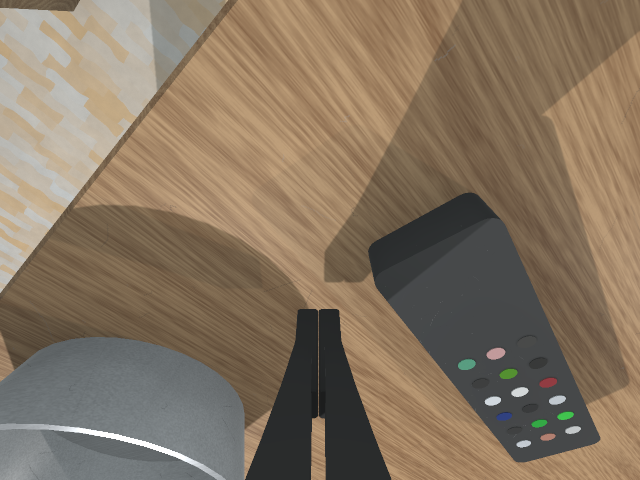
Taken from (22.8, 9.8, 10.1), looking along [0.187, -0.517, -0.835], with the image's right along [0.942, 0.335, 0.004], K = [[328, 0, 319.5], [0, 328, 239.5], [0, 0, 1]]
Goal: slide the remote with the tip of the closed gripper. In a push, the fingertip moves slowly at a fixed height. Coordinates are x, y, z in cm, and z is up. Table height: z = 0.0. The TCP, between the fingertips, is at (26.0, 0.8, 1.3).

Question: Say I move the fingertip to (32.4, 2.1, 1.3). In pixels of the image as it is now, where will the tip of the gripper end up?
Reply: (480, 336)

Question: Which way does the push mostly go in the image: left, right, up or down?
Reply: right

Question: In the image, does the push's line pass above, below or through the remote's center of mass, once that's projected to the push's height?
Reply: Above it

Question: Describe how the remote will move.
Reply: It slides, and turns clockwise by about 20° (seen from above).

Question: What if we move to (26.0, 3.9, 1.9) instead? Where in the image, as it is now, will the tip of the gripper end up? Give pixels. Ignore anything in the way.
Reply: (351, 273)

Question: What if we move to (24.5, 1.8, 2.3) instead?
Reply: (288, 315)
